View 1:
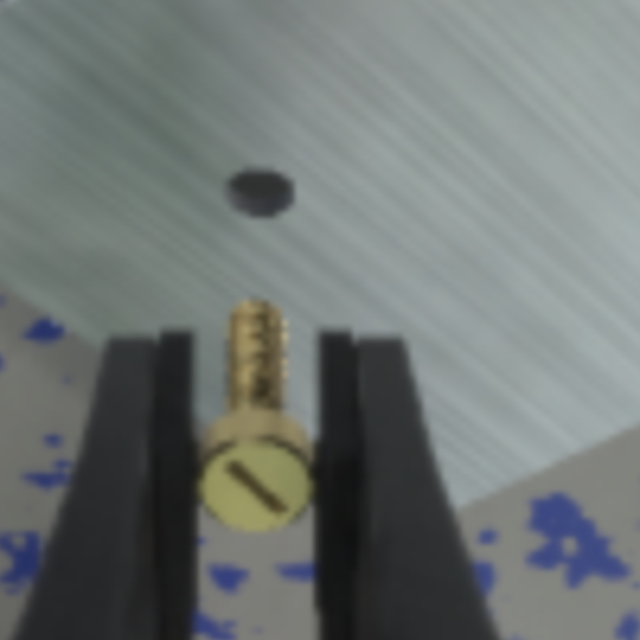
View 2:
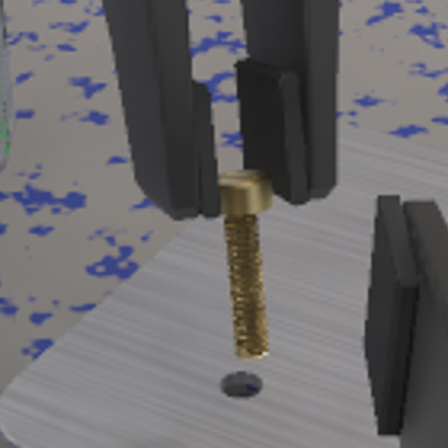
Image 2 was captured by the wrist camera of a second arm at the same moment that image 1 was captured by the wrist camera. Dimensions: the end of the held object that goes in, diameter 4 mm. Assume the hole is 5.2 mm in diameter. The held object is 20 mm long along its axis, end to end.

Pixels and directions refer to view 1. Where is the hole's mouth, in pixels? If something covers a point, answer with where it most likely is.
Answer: (259, 193)
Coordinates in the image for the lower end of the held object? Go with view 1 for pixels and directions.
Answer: (256, 321)
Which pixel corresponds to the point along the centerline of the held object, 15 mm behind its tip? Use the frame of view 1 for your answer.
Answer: (256, 440)
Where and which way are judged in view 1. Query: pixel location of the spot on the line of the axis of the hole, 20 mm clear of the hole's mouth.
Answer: (251, 413)
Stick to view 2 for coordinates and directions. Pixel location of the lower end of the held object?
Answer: (252, 354)
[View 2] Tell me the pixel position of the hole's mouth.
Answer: (241, 385)
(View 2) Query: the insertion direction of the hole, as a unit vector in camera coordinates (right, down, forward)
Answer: [0.04, 0.81, 0.58]
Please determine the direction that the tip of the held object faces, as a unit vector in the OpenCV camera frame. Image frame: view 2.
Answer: [0.10, 0.95, 0.29]
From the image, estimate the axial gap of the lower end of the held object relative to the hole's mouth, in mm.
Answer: 8.0
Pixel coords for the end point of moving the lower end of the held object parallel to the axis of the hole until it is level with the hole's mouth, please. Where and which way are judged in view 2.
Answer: (253, 409)
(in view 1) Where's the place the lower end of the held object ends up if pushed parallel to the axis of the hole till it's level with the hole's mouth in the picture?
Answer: (259, 238)
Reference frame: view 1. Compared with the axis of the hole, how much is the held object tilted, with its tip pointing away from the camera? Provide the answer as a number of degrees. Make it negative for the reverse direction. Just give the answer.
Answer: 19
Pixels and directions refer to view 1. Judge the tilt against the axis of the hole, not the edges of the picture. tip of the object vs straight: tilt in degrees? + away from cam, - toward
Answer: +19°
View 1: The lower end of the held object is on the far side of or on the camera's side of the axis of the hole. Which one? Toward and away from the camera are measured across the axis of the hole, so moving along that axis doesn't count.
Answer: far side
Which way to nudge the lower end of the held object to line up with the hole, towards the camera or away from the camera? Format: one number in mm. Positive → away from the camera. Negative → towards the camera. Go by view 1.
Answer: -4.8
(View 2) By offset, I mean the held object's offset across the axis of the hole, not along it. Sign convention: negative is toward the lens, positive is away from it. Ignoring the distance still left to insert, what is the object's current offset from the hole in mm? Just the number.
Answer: -4.6
